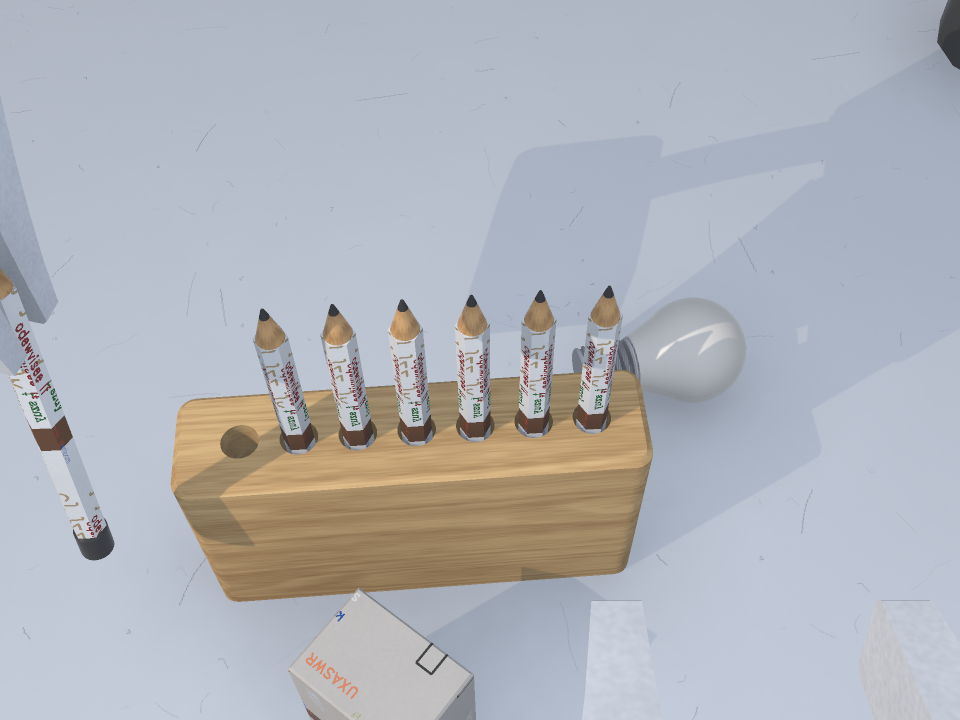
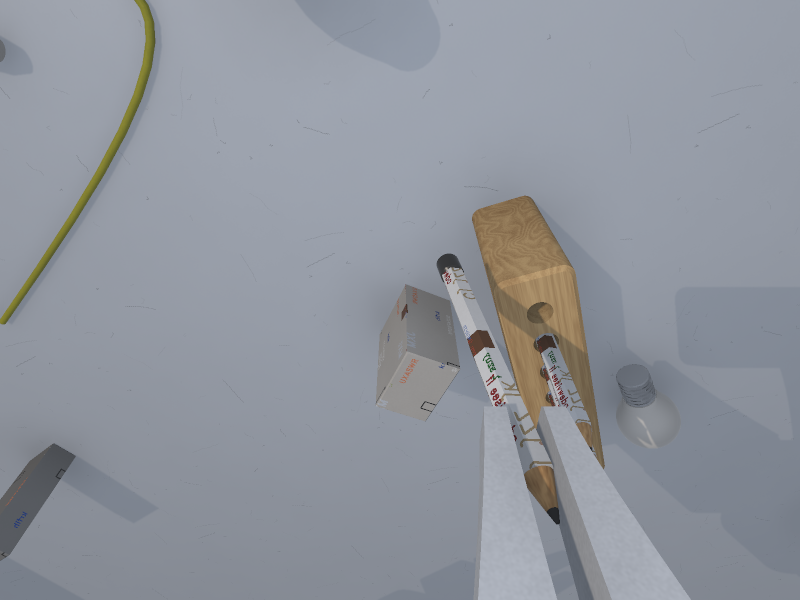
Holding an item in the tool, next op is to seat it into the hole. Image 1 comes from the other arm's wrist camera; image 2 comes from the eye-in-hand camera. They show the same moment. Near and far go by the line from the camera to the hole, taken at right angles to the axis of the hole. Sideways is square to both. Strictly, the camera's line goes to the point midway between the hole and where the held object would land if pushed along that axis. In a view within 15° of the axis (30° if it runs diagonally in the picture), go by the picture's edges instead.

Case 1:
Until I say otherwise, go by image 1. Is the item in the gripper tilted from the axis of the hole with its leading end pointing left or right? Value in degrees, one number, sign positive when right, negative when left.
-6

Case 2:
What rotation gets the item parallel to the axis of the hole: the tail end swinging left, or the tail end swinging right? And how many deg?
6° left

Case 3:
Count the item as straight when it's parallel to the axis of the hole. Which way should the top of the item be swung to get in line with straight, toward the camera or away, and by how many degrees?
Toward the camera, 5°

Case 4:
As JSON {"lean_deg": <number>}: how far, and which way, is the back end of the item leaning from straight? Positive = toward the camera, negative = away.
{"lean_deg": -5}

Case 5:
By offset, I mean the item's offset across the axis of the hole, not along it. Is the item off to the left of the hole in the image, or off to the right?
It's off to the left.

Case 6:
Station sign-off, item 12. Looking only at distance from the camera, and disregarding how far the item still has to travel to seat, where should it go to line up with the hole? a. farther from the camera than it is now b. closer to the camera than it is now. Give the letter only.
a

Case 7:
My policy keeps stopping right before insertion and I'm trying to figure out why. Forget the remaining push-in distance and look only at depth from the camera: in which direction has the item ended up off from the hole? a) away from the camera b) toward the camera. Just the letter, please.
b

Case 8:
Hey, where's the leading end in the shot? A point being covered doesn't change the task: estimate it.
(98, 548)

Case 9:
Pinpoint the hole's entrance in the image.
(239, 441)

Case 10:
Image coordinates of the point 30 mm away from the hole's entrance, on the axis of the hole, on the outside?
(214, 374)

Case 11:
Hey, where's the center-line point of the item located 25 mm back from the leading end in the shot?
(73, 486)

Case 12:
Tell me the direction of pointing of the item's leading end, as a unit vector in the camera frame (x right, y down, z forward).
[-0.04, 0.66, 0.75]

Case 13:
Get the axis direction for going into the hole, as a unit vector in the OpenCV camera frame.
[0.01, 0.57, 0.82]

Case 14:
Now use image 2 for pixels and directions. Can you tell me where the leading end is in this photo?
(446, 261)

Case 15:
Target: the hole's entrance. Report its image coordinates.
(540, 313)

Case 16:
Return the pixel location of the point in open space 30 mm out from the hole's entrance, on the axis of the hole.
(562, 368)

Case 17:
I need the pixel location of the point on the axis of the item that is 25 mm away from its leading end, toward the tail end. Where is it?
(464, 303)

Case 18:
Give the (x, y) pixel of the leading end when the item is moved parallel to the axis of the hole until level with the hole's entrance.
(446, 261)

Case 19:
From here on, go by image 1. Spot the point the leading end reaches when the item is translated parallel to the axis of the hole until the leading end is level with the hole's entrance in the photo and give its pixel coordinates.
(99, 549)

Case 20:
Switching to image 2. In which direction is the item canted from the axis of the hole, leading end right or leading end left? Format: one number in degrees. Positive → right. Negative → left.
-7

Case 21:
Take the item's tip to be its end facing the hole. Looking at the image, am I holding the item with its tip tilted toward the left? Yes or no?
Yes
